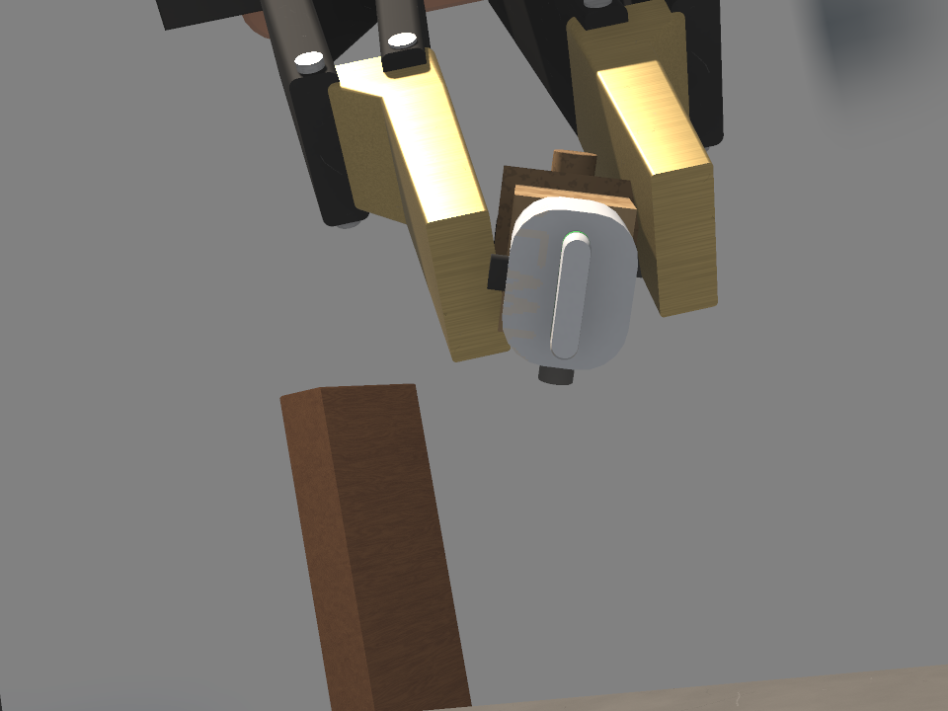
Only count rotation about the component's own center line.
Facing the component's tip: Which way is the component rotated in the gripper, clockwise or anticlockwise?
Clockwise

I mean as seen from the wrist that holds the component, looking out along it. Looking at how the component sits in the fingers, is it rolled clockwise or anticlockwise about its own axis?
Anticlockwise

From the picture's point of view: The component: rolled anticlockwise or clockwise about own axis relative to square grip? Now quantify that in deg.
Clockwise, 18°

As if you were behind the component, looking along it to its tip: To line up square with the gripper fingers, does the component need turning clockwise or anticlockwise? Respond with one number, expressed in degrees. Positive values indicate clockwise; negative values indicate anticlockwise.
18
